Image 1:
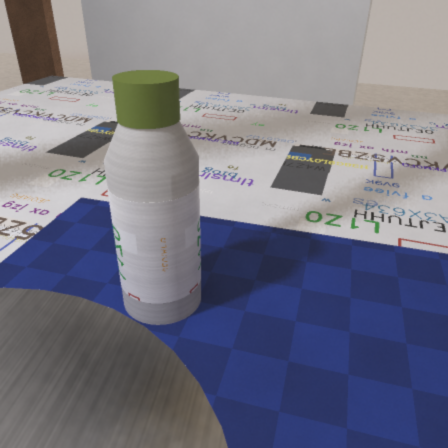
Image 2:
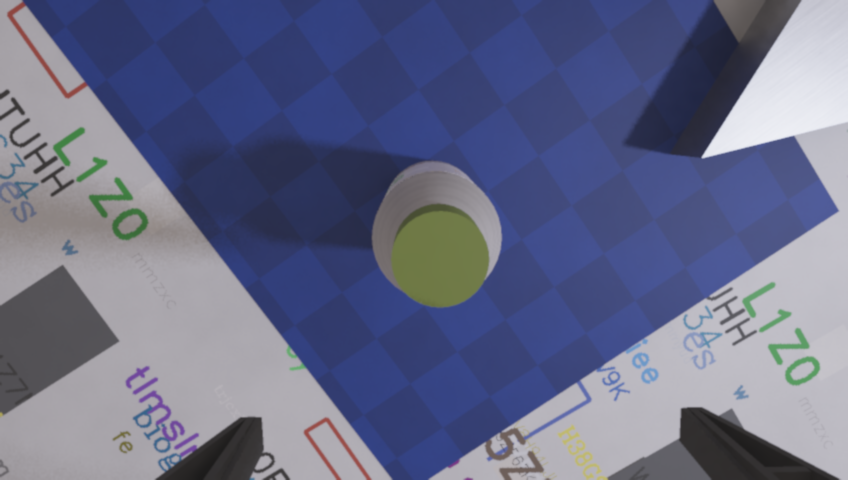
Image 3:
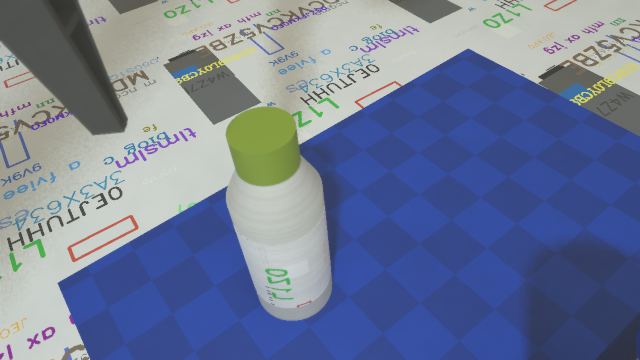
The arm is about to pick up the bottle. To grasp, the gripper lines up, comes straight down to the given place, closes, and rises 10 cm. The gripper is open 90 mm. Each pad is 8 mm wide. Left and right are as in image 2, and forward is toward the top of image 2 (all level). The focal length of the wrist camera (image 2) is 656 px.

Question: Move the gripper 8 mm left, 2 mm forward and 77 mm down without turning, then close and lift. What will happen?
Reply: The fingers miss it, and close on air.

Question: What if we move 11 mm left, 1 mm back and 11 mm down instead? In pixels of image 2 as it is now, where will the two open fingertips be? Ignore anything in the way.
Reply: [229, 413] and [614, 405]

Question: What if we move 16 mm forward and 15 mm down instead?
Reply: [275, 341] and [658, 333]
